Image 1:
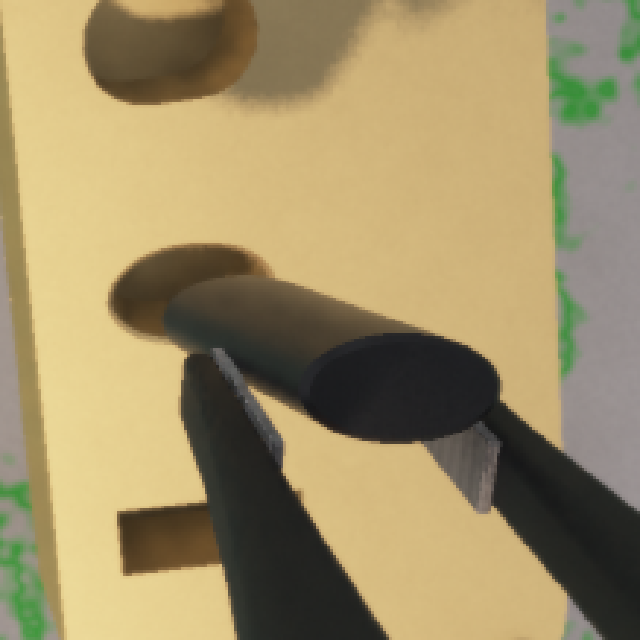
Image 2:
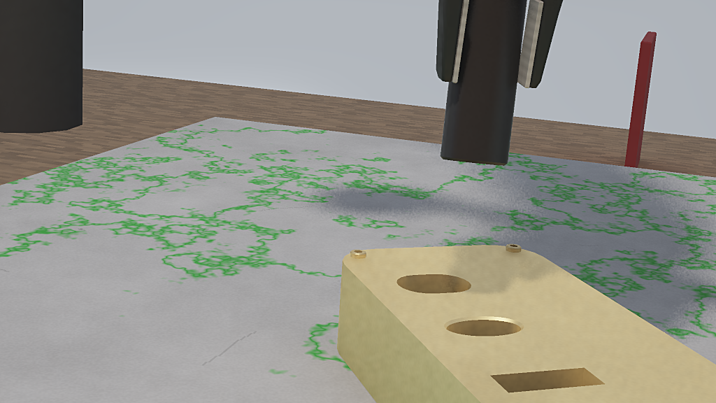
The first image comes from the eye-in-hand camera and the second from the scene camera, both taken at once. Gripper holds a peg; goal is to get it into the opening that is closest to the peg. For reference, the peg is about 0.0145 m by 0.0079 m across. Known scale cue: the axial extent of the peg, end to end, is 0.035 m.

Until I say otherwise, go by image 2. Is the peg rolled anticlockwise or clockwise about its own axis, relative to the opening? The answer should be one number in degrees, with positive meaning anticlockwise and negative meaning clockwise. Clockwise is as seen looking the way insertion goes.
-8

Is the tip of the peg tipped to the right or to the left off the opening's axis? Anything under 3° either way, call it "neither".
neither

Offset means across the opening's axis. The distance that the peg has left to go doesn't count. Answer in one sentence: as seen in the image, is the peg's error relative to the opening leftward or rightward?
Its error is leftward.

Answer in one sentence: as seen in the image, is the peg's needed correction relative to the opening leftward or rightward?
Its needed correction is rightward.

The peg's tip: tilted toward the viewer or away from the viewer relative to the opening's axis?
toward

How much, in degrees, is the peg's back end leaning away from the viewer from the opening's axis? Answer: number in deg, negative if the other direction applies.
10

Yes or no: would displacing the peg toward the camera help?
Yes

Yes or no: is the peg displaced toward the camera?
No

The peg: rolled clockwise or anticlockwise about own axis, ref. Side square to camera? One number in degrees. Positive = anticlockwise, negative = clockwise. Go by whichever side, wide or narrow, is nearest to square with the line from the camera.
18

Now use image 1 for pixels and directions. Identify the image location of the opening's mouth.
(191, 293)

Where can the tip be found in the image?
(241, 319)

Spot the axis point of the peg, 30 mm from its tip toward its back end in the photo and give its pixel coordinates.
(375, 377)

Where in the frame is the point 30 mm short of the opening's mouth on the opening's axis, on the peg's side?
(263, 386)

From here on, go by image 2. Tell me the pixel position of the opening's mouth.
(484, 326)

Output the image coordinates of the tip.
(473, 162)

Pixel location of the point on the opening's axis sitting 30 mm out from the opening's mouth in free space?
(498, 186)

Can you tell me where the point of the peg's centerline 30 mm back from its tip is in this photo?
(490, 16)

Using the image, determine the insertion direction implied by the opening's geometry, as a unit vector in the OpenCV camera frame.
[-0.06, 0.97, 0.24]

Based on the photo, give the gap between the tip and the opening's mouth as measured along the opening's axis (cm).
3.33 cm

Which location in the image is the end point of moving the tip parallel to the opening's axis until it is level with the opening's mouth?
(459, 313)

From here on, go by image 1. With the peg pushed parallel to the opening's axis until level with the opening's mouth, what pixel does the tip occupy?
(164, 226)

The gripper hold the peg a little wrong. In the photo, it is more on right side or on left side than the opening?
Left side

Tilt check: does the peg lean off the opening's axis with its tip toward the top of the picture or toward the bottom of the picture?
down

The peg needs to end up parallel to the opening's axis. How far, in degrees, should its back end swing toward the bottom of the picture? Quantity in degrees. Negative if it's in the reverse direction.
9
